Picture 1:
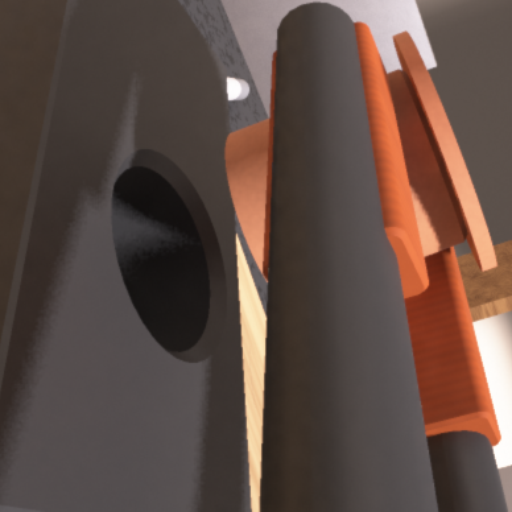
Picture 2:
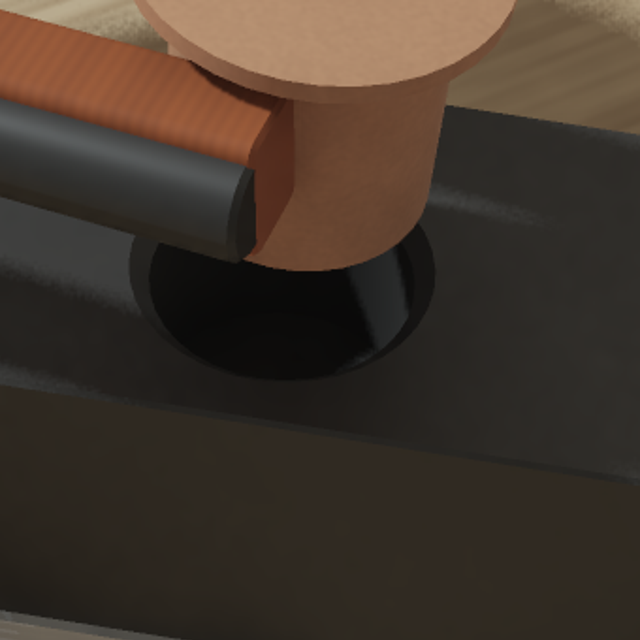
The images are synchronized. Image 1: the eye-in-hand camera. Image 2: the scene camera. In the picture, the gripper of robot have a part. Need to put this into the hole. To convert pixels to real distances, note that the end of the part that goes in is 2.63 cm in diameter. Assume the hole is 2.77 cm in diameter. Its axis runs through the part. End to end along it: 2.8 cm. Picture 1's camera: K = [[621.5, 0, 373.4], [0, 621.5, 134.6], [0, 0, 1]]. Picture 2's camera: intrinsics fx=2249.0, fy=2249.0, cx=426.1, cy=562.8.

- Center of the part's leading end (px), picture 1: (265,216)
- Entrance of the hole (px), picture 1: (177,251)
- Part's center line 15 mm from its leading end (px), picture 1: (362,180)
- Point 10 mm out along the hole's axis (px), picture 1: (240,230)
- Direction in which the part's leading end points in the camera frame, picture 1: [-0.93, 0.35, 0.05]
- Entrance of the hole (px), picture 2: (282,266)
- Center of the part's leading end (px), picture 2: (297,170)
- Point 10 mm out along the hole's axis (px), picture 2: (284,196)
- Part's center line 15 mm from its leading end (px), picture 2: (310,56)
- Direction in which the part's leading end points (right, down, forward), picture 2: [-0.13, 0.56, 0.82]
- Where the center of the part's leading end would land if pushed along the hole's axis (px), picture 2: (293,269)
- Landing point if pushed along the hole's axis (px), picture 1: (178,245)
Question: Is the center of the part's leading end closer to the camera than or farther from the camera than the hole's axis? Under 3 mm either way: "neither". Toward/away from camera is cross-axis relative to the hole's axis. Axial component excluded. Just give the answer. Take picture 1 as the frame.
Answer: neither
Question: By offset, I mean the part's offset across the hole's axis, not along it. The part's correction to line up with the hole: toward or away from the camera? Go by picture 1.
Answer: Toward
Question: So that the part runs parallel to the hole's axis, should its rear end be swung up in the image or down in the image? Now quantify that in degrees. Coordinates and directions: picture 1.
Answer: 2 degrees down
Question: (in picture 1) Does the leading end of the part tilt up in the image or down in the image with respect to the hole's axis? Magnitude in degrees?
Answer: 2 degrees down
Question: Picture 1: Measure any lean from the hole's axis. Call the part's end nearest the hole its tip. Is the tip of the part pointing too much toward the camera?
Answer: Yes
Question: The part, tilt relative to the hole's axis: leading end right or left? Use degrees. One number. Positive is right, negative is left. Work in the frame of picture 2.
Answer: -3
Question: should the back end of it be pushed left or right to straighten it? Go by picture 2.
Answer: left
